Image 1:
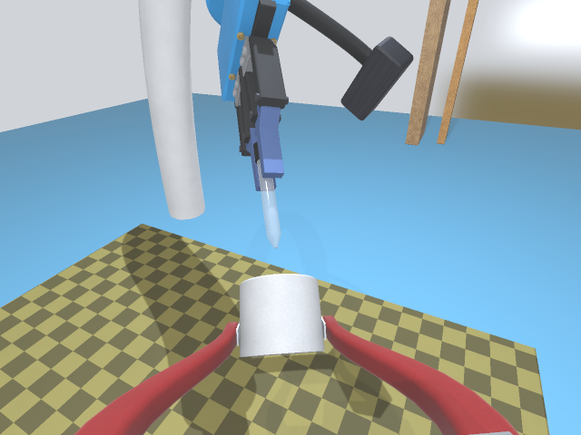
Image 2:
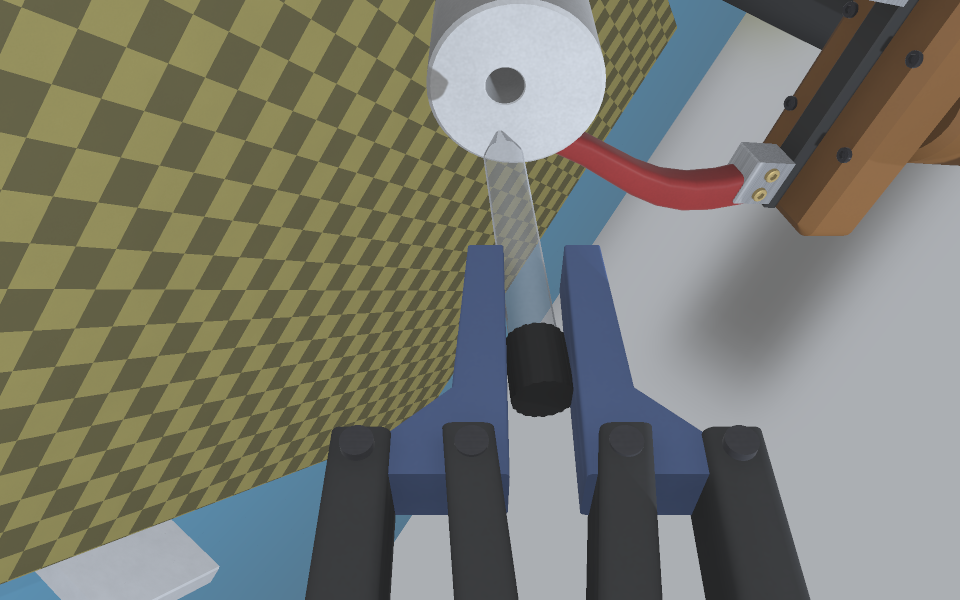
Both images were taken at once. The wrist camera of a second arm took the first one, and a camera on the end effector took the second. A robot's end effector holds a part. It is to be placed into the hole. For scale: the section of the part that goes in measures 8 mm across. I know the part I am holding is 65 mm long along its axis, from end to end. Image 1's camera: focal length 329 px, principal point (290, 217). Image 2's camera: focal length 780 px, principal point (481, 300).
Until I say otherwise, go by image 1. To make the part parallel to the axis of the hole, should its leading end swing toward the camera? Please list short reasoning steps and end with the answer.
Leading end at (275, 248)
30 mm back along its center line: (268, 197)
If it were straight, that would be at (273, 199)
The difference has a component of 2.7 px toward the camera
At about 0.76 px/mm, that's 2.7 / 0.76 = 3.6 mm
Its back end leans asin(3.6 / 30) = 7° that way, so its leading end points away from the camera
=> Yes
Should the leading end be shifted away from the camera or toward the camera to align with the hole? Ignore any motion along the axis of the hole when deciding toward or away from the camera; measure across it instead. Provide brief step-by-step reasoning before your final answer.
Image 1: leading end at (275, 248), hole at (278, 283)
Image 2: leading end at (499, 134), hole at (504, 86)
Let g be the gap along the axis, d the offset away from image 1's camera, and s the offset to the right in image 1
s ≈ -0.5 mm
In image 1 it looks 19.6 mm out along the axis: 0.98 g - 0.21 d = 19.6
In image 2 it looks -1.5 mm across the axis (right is positive): -0.94 d + 0.35 s = -1.5
Solving: g = 20.3 mm, d = 1.4 mm
=> Toward
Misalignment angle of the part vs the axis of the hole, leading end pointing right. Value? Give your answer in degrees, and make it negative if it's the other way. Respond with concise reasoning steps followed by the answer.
Leading end at (275, 248)
30 mm back along its center line: (268, 197)
If it were straight, that would be at (273, 199)
The difference has a component of 4.3 px left
At about 1.7 px/mm, that's 4.3 / 1.7 = 2.5 mm
Its back end leans asin(2.5 / 30) = 5° that way, so its leading end points right
=> 5
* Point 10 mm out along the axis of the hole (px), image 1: (277, 265)
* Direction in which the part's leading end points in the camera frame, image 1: [0.15, 0.95, -0.28]
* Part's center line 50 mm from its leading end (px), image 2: (531, 323)
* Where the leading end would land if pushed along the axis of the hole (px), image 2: (498, 86)
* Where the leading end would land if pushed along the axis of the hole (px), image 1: (277, 284)
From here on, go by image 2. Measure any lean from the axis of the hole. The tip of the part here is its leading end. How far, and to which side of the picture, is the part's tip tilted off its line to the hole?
5° to the left
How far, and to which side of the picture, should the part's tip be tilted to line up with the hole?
5° to the right
